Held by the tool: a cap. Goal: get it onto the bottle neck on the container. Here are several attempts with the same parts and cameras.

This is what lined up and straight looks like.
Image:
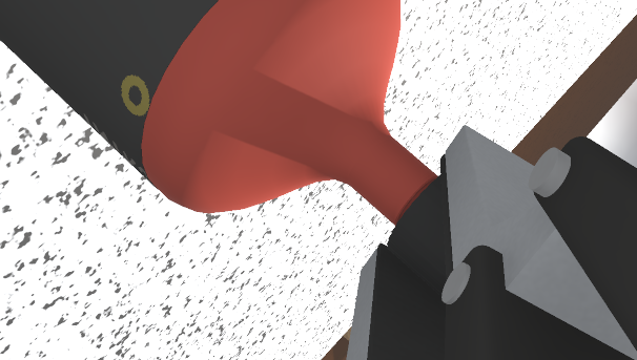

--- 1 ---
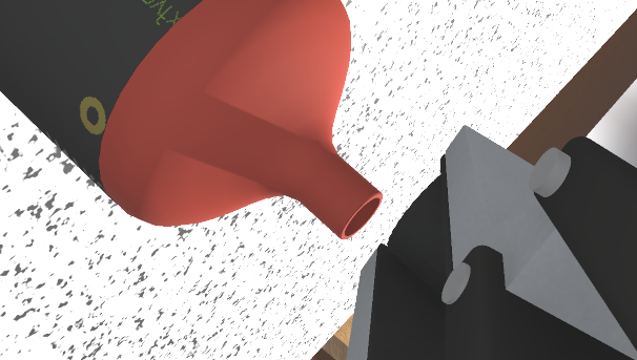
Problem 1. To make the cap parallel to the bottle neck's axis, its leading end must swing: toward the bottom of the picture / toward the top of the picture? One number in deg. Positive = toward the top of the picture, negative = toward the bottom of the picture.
0
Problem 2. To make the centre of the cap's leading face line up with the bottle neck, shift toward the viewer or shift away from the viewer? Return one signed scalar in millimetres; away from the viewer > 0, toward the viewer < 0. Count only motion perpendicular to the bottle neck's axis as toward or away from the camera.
7
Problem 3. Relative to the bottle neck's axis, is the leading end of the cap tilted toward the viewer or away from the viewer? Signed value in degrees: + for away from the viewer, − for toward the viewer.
0

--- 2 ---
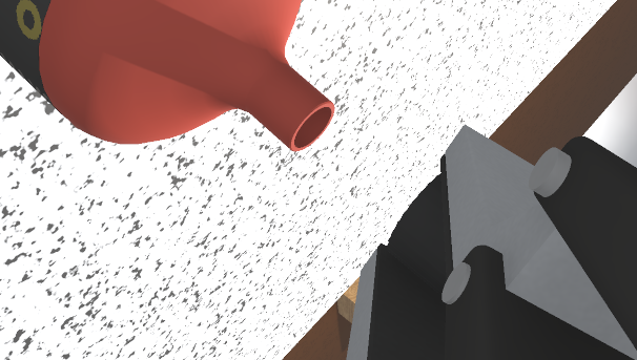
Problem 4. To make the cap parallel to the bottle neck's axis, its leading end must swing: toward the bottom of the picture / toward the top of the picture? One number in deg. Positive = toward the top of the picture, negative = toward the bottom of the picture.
2
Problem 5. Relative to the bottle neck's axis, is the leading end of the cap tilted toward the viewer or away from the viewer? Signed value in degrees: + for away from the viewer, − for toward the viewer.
1

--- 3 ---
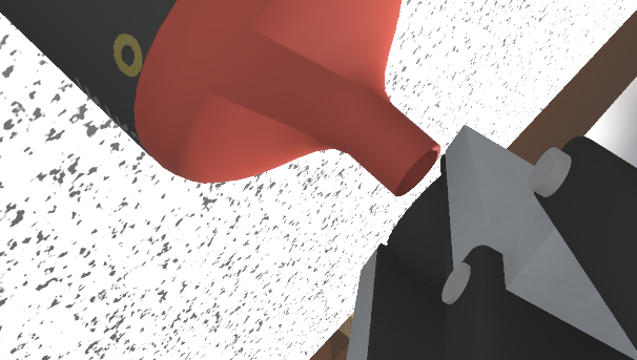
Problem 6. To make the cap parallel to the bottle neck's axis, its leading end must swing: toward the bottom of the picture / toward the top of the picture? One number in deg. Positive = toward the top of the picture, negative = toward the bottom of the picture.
-1
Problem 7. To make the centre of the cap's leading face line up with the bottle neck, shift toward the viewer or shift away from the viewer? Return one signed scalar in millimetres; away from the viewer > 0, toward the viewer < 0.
-4
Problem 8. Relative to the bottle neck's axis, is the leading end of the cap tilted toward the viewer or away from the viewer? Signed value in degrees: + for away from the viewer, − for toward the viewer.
0

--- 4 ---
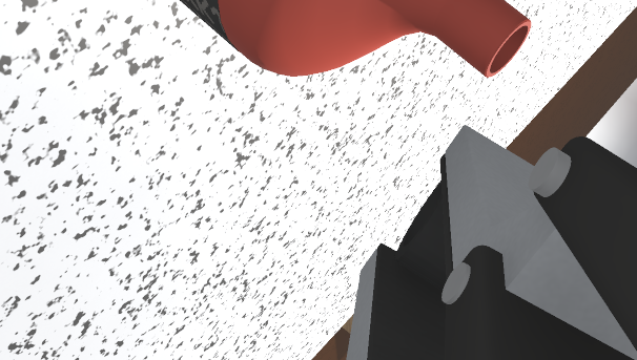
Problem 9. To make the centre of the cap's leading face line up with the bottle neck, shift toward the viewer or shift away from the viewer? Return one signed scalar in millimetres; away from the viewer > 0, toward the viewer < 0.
-4
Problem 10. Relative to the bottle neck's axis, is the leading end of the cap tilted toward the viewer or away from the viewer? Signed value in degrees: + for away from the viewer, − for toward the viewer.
-19

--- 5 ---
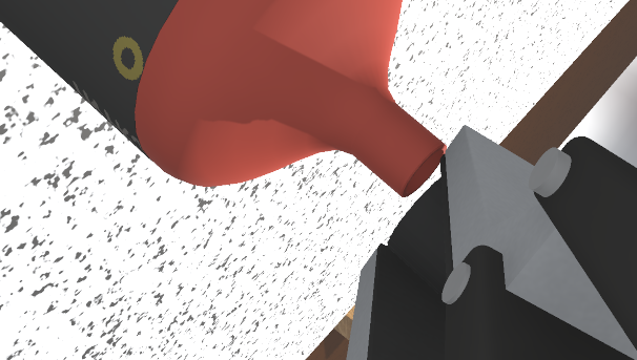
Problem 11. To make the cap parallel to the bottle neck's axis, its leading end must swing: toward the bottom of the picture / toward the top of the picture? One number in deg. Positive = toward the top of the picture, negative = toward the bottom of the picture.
-2
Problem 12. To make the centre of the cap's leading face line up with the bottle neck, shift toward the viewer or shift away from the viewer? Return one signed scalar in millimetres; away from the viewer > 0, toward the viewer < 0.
-5
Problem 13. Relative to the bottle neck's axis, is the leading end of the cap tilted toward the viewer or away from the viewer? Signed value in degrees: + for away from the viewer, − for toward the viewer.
-1
